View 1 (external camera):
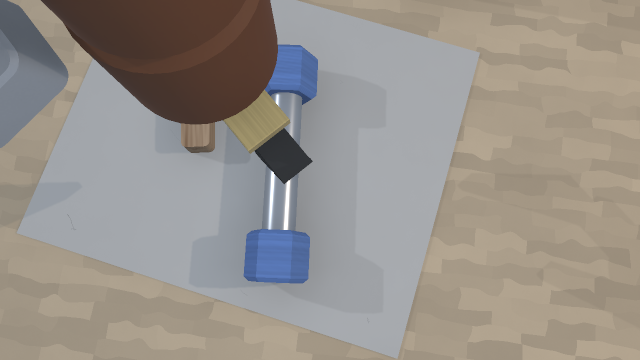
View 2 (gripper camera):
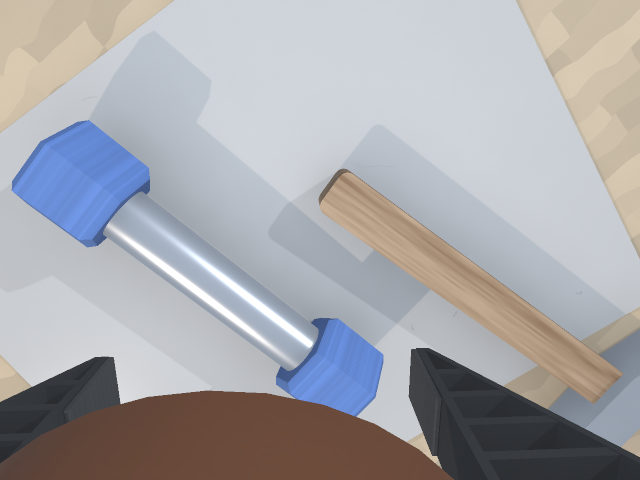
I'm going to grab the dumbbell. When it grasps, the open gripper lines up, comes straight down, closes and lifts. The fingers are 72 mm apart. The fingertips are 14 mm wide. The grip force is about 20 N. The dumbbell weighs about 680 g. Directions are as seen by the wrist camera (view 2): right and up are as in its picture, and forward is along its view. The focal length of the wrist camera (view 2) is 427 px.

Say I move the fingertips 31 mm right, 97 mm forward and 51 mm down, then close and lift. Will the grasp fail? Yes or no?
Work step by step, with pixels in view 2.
Open fingertips: [281, 420] and [432, 415]
Their height above the table: 28 mm
Way in: clear.
The fingers overlap it by 11 mm from their tips.
They only catch its edge, so the first finger pushes it aside.
Answer: Yes

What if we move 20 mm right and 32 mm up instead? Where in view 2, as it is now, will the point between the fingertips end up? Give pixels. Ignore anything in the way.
[347, 247]

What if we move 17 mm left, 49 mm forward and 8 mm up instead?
[236, 310]

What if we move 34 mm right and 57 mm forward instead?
[374, 329]

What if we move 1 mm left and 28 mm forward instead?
[273, 348]
